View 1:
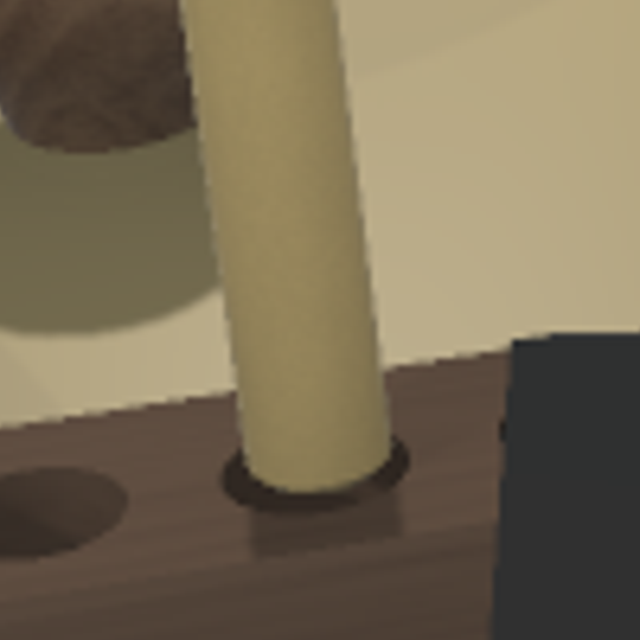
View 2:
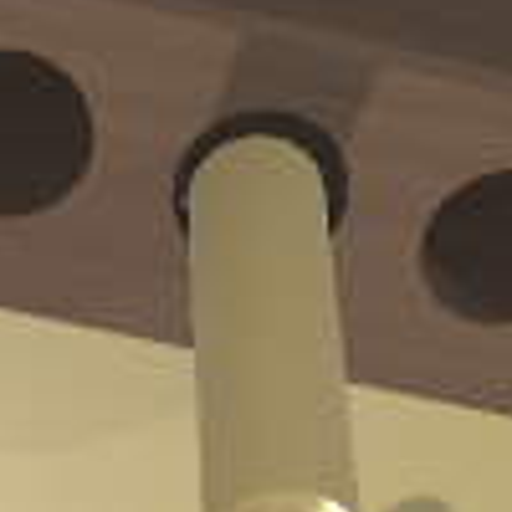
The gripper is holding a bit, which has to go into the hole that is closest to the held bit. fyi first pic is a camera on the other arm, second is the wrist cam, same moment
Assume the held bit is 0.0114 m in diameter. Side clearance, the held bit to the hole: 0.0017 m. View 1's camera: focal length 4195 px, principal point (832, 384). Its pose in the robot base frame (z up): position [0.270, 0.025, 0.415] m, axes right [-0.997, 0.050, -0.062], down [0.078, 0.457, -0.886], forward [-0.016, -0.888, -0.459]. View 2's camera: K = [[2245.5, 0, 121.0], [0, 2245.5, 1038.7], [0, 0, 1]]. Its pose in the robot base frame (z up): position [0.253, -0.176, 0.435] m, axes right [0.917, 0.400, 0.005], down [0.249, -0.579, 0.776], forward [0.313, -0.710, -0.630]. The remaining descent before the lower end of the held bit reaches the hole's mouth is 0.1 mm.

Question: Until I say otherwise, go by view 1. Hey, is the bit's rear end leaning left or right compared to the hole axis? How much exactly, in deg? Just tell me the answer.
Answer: 0°
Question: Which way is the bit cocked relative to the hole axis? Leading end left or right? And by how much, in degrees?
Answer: 0°
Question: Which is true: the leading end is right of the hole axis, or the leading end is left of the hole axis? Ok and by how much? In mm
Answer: Right, 0.5 mm
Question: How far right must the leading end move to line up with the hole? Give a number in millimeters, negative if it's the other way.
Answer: -0.5
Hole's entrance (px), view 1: (315, 468)
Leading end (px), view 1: (321, 466)
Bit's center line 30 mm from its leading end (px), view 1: (273, 113)
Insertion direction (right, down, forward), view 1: [0.06, 0.89, 0.46]
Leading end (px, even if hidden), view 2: (255, 192)
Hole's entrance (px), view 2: (260, 193)
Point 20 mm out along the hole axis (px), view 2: (271, 331)
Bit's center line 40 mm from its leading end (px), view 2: (278, 489)
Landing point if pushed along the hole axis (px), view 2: (255, 191)
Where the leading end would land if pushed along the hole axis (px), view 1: (321, 467)
